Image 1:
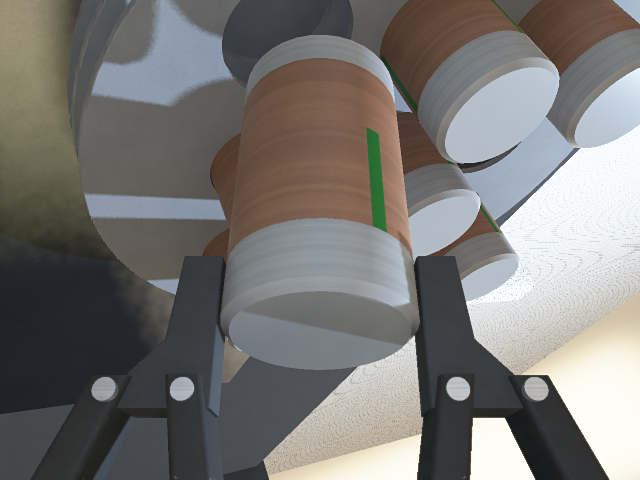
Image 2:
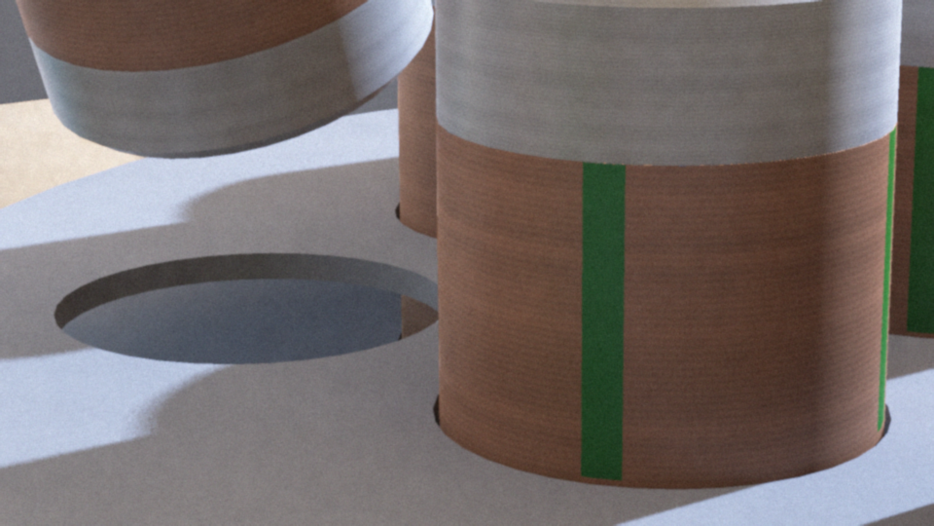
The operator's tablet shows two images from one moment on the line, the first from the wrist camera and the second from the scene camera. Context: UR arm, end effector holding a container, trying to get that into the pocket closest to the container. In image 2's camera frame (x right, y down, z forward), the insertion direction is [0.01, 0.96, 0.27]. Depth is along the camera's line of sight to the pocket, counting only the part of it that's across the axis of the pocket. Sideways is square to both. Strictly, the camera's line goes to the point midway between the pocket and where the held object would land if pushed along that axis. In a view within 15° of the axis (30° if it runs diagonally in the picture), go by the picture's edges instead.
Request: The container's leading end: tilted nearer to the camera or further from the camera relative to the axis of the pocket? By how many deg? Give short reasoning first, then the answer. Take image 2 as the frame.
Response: If it were straight, the container would be seen about 80° from end-on
It's seen about 63° from end-on
Its rear end leans 80 - 63 = 17° nearer to the camera, so its leading end points further from the camera
So: Further, 17°
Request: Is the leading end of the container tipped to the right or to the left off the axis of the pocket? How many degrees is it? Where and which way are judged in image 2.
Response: Right, 12°
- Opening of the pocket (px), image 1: [289, 39]
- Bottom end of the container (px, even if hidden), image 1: [320, 94]
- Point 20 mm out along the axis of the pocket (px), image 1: [310, 78]
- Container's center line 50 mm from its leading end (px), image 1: [320, 231]
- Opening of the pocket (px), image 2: [252, 304]
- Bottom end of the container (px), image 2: [244, 63]
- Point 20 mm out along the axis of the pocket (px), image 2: [246, 131]
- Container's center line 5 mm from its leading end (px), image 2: [234, 24]
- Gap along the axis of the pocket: 27.6 mm
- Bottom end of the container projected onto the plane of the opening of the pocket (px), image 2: [253, 303]
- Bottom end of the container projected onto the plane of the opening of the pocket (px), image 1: [289, 39]
